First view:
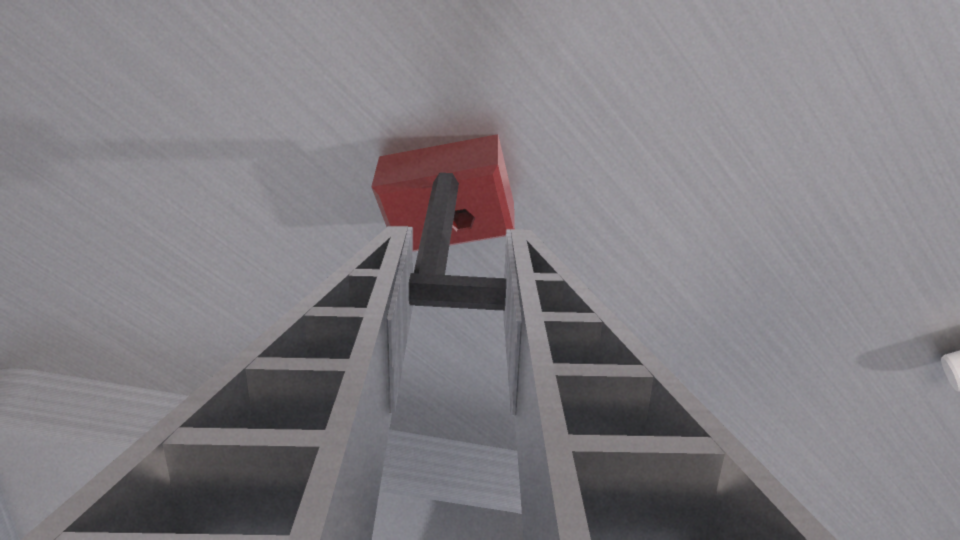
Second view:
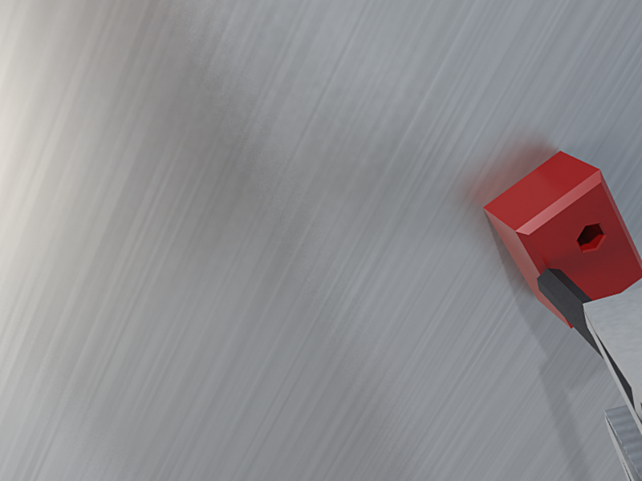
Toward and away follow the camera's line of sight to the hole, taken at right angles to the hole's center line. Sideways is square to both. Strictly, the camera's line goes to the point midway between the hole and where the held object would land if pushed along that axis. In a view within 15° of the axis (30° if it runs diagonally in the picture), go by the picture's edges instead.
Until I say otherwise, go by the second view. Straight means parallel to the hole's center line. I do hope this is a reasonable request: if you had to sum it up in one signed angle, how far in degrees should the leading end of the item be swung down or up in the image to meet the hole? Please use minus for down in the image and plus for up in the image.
-4.6°
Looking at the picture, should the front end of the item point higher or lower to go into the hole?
lower
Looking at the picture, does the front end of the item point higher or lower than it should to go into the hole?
higher
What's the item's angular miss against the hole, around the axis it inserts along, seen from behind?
14.4 degrees clockwise
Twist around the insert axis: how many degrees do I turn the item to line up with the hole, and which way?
14.4°, counterclockwise
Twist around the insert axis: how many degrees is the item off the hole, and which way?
14.4°, clockwise
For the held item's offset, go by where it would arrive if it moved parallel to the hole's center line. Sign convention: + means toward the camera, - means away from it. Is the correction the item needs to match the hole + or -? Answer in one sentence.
The correction is -.
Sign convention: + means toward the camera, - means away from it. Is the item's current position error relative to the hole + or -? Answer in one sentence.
The error is +.
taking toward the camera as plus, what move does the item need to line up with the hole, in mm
-4.2 mm
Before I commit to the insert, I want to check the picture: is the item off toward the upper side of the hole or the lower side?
It's off toward the lower side in the picture.
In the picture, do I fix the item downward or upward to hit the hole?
Fix it upward in the picture.
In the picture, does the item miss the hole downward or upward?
It misses downward in the picture.
